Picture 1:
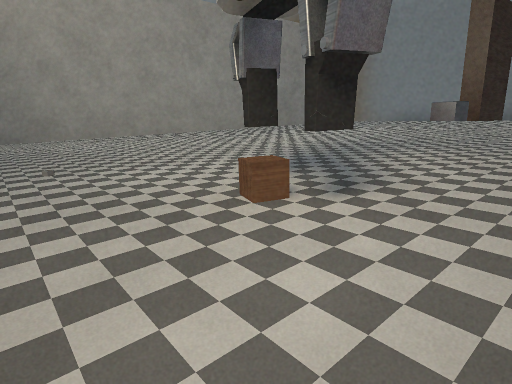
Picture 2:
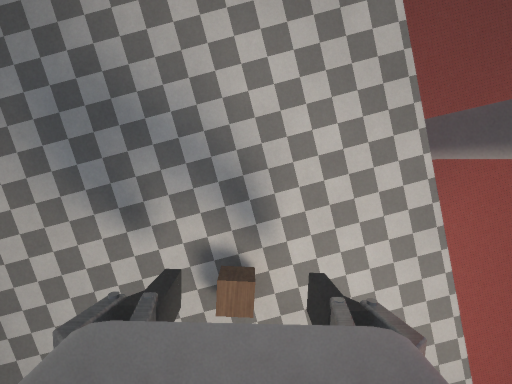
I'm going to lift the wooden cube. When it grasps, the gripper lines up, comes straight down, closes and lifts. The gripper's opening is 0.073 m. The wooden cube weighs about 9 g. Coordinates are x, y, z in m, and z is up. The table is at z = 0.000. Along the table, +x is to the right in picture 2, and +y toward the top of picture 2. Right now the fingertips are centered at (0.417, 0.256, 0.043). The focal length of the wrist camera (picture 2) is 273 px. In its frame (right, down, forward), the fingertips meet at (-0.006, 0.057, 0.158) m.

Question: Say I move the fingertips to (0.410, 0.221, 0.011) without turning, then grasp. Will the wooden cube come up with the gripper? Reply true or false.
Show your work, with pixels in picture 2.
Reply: Open fingertips: (184, 315) and (287, 317)
Their height above the table: 0.011 m
Way in: clear.
The fingers overlap it by 0.014 m from their tips.
Width at the pads: 0.024 m
Once gripped, the pads press on it head-on.
Weight: about 9 g
Center of mass: (236, 290), 0.012 m horizontally from the middle of where it's gripped
The pads can hold that.
Answer: true
